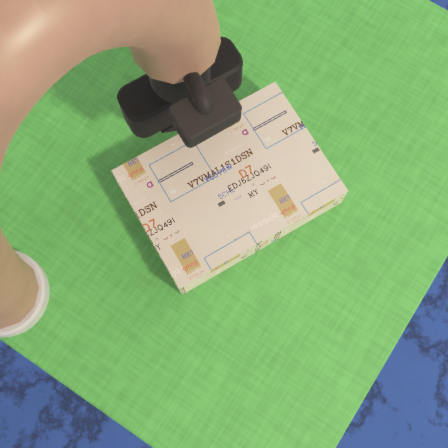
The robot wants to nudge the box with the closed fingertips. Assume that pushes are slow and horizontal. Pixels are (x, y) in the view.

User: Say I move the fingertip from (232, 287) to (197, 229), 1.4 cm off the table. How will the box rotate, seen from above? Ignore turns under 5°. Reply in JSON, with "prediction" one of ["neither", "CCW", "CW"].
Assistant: {"prediction": "CW"}
